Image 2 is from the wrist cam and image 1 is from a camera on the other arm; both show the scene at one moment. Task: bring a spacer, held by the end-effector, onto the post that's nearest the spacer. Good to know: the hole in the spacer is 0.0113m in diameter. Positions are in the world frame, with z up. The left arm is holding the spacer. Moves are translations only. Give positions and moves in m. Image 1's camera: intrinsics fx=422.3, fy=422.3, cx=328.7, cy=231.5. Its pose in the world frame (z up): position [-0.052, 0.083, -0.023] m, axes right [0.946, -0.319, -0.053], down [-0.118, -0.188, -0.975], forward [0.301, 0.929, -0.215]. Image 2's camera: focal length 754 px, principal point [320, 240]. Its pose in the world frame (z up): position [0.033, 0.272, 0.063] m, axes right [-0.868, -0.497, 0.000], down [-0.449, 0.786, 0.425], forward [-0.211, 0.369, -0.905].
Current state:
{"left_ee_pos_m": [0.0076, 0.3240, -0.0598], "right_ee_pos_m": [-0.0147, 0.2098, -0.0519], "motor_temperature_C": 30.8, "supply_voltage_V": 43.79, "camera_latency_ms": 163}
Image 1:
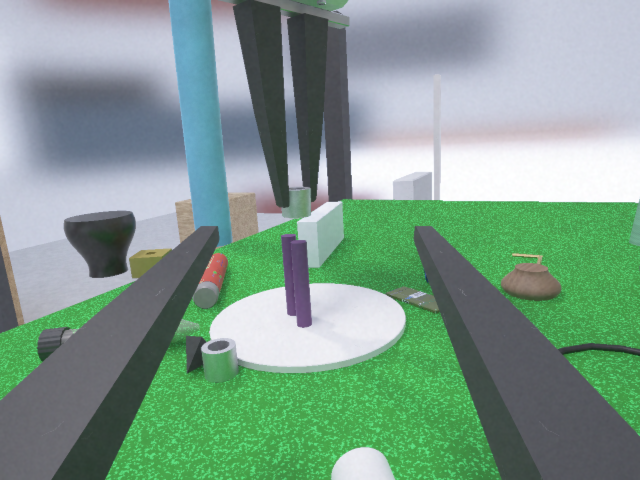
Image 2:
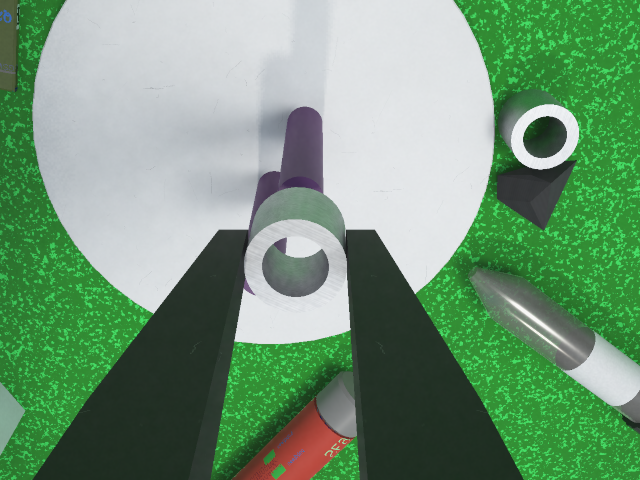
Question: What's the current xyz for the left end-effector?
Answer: [0.0076, 0.3240, -0.0598]

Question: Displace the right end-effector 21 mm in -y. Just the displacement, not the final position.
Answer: [0.0000, -0.0210, 0.0000]
